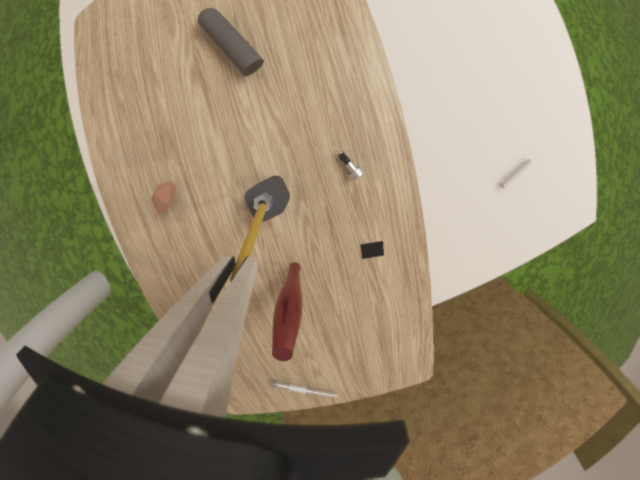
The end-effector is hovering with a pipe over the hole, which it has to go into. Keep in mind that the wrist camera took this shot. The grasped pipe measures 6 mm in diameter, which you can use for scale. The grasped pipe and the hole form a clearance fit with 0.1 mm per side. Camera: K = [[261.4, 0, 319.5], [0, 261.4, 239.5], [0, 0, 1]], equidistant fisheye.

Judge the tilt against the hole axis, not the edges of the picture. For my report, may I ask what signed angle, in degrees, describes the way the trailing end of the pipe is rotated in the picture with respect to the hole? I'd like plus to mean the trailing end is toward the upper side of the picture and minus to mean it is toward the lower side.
-12°
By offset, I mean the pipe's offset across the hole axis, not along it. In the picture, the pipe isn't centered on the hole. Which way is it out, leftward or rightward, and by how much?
Rightward, 2.8 mm
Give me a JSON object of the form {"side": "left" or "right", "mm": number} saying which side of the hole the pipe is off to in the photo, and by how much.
{"side": "right", "mm": 2.8}
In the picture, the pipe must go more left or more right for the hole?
More left
